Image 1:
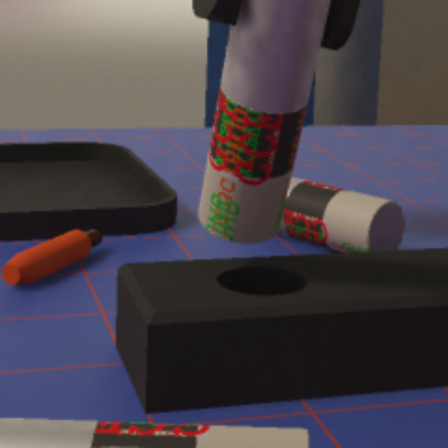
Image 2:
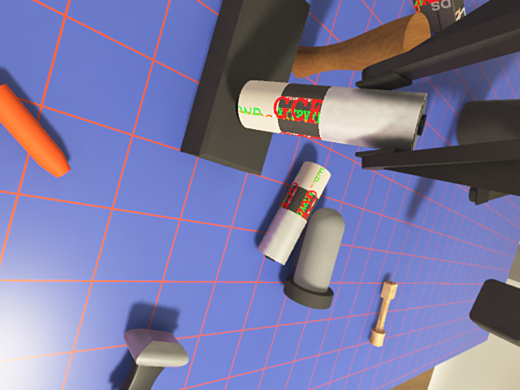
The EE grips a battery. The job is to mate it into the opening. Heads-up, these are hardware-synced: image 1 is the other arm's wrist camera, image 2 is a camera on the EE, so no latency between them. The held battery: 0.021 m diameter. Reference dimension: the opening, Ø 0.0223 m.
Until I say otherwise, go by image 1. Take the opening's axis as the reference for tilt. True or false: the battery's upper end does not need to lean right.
true
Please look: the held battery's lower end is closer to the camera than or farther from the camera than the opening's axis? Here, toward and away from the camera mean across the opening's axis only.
Farther
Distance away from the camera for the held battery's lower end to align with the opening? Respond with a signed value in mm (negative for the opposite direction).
-9.6
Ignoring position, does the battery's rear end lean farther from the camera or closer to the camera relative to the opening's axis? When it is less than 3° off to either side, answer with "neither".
Closer
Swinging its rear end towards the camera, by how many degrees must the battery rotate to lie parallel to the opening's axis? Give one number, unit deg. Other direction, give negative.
-19.9
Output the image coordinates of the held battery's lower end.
(239, 219)
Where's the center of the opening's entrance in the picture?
(262, 280)
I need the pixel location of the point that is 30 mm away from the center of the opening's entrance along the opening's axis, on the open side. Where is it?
(267, 160)
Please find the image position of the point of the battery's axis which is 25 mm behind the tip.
(256, 135)
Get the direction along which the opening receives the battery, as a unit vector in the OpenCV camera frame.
[-0.04, 0.99, 0.16]
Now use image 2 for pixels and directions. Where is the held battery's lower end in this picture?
(250, 104)
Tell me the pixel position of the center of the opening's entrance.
(253, 107)
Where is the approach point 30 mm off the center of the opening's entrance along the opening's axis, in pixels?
(295, 106)
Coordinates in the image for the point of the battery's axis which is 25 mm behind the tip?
(301, 110)
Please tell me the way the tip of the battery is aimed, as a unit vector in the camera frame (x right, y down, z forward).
[-0.85, -0.24, 0.47]
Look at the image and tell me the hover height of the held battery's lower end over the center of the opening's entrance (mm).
12.6
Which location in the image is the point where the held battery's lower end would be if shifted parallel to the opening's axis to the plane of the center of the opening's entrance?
(234, 105)
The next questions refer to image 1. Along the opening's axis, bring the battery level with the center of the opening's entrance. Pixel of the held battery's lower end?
(237, 267)
